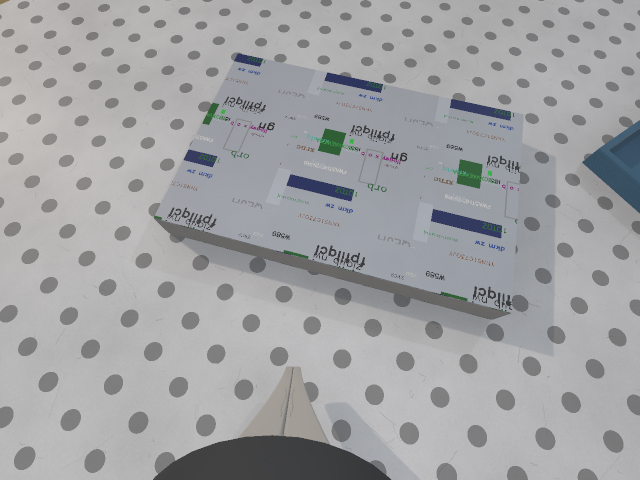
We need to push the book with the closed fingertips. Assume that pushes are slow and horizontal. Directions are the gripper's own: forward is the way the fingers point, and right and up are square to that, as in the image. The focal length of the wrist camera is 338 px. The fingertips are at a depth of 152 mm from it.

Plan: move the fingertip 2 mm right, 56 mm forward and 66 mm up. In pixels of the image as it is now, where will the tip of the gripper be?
[303, 201]

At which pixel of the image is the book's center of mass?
[350, 172]

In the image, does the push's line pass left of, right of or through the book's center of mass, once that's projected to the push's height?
Left of it

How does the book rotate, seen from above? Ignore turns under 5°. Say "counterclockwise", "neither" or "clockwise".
clockwise
